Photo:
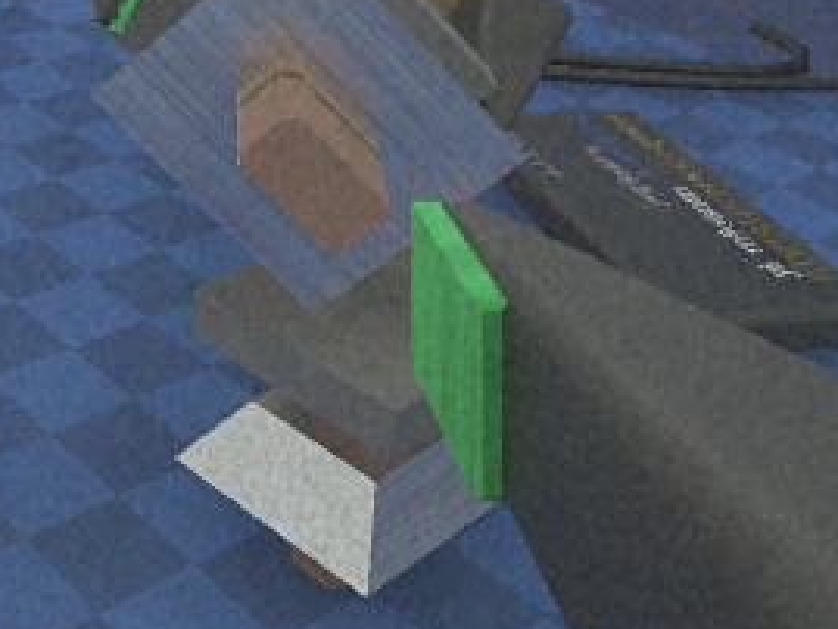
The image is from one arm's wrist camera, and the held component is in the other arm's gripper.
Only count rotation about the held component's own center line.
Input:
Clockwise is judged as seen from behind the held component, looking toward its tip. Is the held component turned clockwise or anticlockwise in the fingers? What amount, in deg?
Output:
Anticlockwise, 20 degrees
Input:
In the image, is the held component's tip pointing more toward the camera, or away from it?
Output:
Toward
